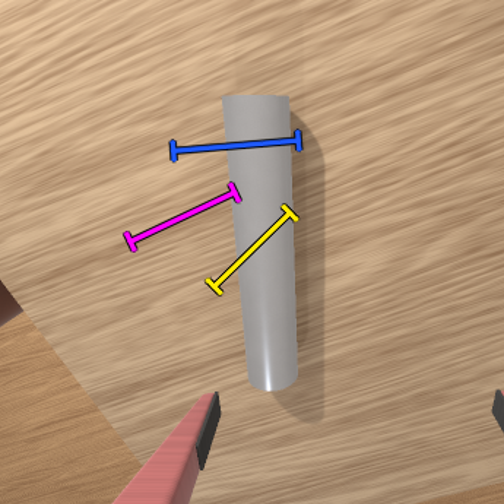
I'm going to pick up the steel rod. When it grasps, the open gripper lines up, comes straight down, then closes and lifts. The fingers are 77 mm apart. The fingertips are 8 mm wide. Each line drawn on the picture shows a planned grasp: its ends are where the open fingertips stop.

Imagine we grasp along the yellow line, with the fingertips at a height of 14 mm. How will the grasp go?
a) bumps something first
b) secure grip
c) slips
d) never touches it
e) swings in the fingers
a
